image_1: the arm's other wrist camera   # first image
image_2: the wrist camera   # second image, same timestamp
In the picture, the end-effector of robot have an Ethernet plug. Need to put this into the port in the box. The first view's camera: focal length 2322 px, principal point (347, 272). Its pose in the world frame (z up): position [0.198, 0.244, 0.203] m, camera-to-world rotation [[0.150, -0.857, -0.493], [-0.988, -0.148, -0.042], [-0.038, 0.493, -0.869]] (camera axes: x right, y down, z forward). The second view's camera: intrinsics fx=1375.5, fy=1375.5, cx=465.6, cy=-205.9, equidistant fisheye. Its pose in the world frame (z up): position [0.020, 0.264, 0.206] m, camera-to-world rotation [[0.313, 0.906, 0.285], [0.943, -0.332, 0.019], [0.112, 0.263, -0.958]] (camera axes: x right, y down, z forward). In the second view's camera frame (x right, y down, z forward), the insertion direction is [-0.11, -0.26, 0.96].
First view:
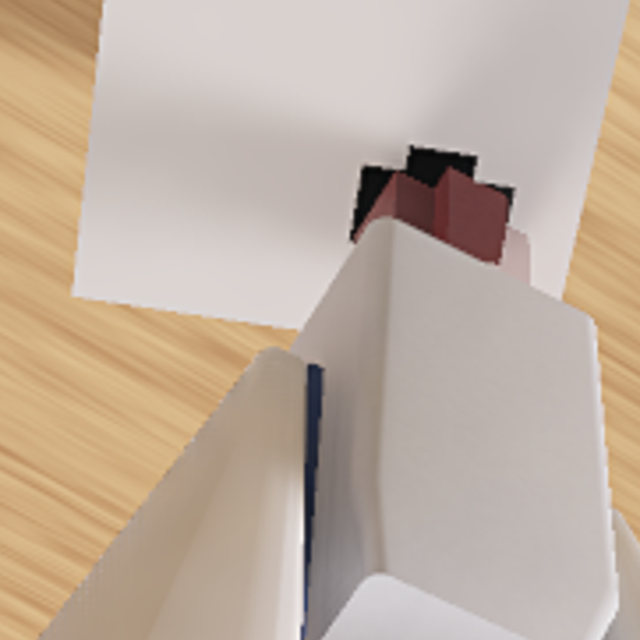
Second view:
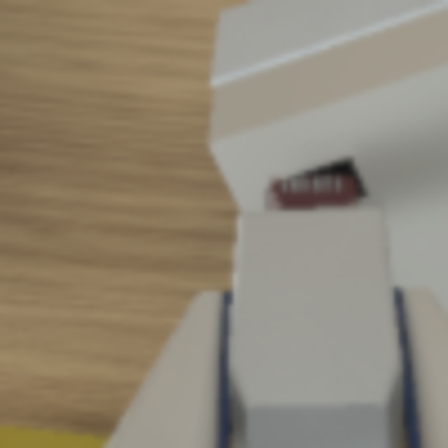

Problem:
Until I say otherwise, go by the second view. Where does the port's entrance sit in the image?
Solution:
(319, 189)
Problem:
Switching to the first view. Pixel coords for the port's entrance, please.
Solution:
(431, 215)
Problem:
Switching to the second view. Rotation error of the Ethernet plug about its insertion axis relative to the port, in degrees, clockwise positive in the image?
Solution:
+20
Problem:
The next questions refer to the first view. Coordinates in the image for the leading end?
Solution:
(442, 234)
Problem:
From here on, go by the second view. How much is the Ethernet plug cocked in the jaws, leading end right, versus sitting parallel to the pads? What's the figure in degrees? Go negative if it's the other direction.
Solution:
1
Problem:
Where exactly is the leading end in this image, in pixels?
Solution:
(311, 197)
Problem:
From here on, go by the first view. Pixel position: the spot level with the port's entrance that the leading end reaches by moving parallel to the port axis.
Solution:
(442, 221)
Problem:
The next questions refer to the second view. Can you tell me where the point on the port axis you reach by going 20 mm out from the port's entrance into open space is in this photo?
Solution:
(322, 273)
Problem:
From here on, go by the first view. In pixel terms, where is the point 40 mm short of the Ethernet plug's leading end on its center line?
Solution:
(434, 556)
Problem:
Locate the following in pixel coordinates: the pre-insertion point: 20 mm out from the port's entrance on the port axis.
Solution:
(429, 349)
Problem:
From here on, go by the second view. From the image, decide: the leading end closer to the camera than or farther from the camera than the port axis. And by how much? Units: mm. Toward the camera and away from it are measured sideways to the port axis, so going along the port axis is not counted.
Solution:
Closer, 0.1 mm
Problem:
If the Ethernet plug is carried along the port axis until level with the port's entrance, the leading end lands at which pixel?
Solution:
(311, 189)
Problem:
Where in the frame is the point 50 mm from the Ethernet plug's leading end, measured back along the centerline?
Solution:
(317, 434)
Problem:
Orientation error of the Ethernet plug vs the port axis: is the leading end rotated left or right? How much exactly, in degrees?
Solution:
0 degrees
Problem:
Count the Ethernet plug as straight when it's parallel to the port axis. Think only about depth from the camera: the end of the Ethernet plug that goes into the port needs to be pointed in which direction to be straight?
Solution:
Toward the camera
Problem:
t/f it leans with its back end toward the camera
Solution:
true
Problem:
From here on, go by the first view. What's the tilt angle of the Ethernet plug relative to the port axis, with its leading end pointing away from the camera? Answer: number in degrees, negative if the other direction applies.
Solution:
-1
